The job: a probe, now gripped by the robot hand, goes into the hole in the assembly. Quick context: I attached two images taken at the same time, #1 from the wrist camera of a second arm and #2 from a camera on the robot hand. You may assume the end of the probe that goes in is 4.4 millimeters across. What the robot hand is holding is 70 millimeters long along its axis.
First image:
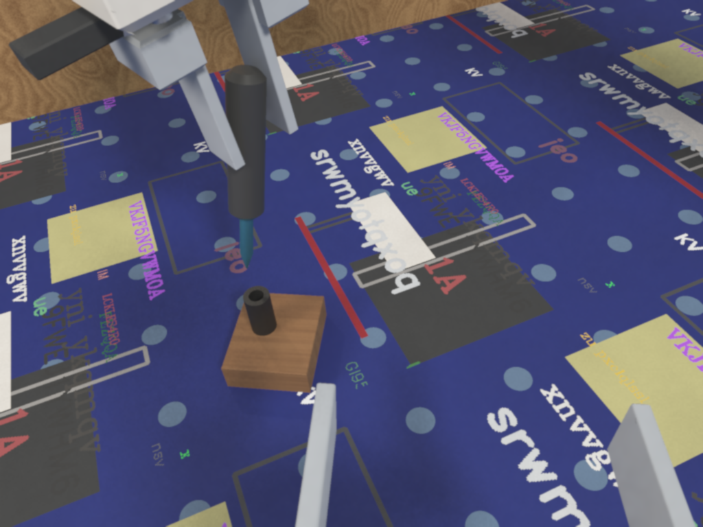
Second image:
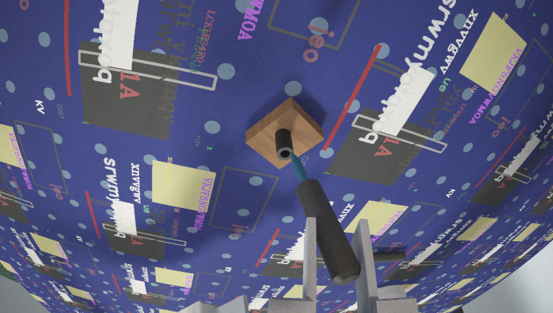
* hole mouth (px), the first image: (256, 295)
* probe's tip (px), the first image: (246, 267)
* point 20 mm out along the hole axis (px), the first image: (245, 254)
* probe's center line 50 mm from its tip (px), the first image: (246, 137)
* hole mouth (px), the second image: (285, 154)
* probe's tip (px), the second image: (291, 152)
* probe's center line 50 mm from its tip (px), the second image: (329, 235)
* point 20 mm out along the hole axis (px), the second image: (288, 181)
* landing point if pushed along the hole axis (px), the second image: (290, 143)
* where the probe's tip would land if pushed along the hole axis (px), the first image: (250, 281)

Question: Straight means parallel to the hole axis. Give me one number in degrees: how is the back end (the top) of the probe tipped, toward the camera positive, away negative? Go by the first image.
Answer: -4°

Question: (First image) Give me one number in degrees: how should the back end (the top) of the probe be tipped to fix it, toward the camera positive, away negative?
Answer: +4°

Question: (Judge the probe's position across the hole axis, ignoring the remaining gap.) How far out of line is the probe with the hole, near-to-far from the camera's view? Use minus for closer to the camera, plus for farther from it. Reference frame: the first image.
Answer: +7.5 mm

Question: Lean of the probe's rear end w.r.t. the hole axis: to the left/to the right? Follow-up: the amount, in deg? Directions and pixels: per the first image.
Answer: right, 11°

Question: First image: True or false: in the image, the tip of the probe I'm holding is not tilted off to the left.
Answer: False

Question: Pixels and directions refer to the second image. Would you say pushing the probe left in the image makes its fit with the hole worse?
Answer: No

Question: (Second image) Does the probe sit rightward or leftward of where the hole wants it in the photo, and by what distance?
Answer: Rightward, 3.3 mm
